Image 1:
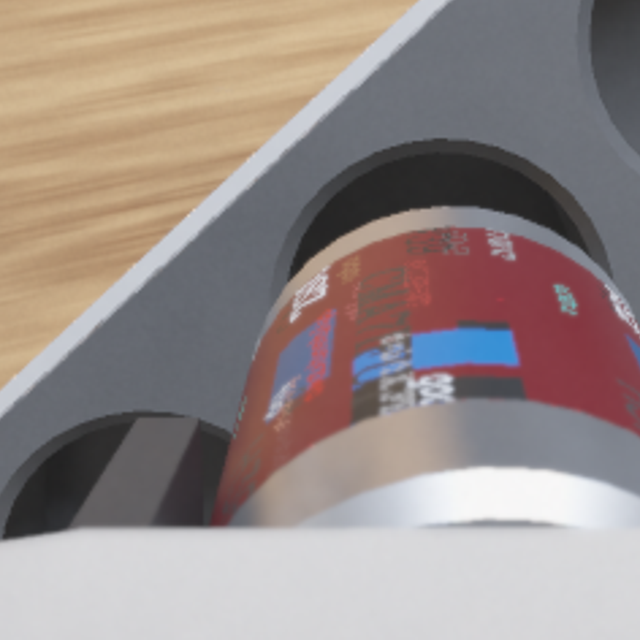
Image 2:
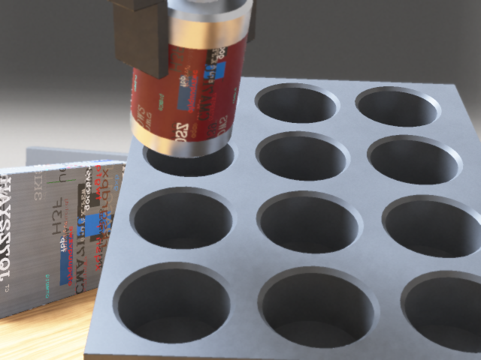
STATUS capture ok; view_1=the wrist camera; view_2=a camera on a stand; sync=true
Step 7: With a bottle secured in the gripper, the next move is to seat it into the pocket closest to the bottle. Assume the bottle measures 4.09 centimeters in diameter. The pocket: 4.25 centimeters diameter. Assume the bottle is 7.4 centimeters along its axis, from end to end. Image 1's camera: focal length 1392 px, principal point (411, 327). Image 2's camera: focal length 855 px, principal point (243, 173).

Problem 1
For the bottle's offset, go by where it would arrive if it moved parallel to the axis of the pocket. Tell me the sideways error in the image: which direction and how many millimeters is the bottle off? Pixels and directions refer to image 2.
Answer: Left, 1 mm
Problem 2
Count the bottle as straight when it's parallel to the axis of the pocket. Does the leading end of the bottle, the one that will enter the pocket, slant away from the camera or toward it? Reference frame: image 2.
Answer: away
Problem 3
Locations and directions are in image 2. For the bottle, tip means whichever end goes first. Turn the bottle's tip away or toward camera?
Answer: toward
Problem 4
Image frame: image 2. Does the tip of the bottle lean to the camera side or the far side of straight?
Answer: It leans to the far side, by 6°.
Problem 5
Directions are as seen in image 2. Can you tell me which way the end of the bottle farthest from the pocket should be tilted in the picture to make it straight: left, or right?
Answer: Left
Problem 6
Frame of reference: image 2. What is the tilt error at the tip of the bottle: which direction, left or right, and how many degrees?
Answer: Left, 5°
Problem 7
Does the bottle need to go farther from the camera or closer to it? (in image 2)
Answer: Farther from the camera, by 1 mm.
